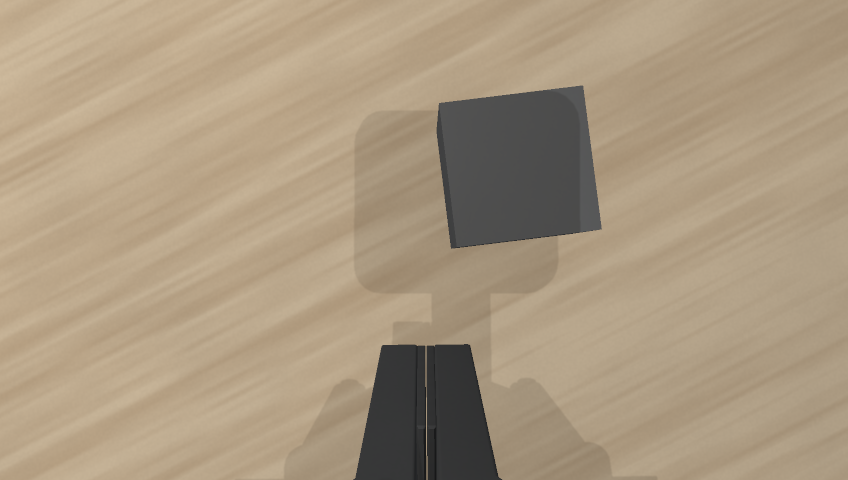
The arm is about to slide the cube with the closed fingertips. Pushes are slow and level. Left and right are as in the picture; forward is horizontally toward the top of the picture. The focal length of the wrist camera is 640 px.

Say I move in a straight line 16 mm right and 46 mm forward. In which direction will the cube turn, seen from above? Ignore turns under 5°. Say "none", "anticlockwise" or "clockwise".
clockwise

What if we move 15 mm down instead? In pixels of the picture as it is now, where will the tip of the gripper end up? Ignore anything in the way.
(426, 366)
